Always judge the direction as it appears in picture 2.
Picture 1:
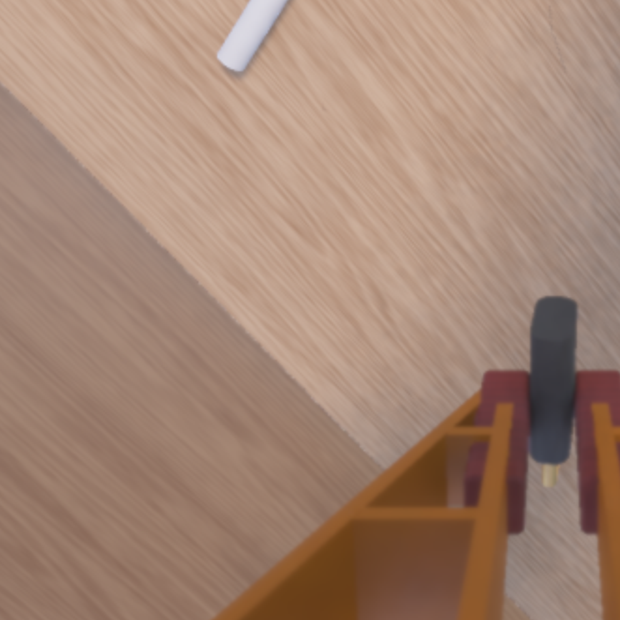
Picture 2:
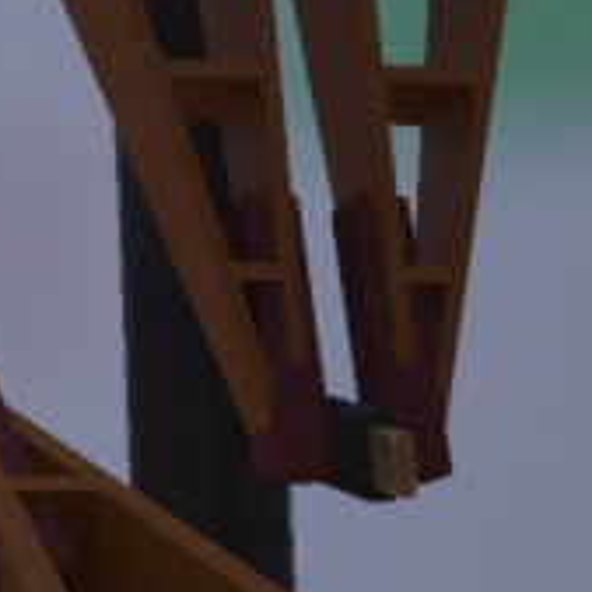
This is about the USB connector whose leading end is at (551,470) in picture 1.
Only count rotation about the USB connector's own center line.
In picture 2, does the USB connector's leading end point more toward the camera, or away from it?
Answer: toward
